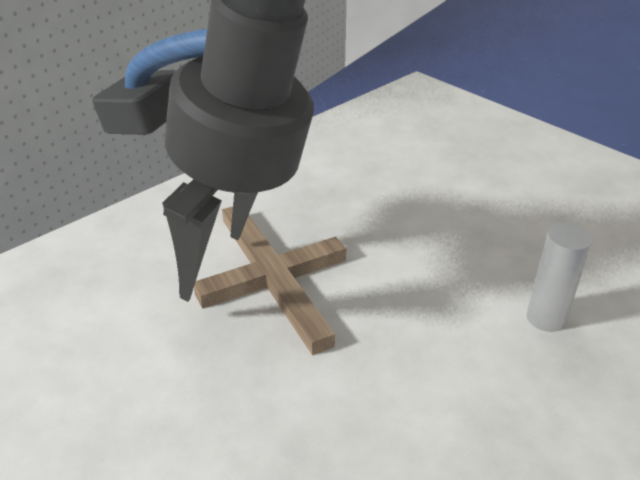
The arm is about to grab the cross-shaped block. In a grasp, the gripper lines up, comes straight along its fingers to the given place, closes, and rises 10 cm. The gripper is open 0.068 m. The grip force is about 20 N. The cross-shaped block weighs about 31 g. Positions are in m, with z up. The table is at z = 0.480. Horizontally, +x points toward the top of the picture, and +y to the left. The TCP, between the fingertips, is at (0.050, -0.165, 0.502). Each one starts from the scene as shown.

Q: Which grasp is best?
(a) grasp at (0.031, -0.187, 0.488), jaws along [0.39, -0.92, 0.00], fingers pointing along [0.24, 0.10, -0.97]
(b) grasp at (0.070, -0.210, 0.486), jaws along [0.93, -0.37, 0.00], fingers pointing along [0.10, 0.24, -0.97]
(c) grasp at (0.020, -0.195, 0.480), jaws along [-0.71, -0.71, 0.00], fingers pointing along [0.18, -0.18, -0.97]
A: (b)

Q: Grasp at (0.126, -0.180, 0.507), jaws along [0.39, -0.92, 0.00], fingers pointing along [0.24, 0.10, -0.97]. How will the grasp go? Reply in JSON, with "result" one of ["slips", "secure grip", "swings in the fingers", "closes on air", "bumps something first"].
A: {"result": "closes on air"}

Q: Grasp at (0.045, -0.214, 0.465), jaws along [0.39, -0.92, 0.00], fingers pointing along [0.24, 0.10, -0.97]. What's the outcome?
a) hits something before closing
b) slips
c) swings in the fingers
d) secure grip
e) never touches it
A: a

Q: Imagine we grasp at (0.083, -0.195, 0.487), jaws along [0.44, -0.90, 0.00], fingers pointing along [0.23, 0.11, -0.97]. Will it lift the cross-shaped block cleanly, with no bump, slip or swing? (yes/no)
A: yes

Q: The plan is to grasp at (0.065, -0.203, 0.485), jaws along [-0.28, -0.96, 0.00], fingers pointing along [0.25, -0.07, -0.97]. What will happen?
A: It's held firmly, and lifts cleanly.

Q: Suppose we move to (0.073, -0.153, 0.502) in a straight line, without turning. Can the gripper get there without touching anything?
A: Yes

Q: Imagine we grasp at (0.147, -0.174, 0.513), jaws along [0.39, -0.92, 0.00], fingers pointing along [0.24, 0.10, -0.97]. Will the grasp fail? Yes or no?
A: Yes
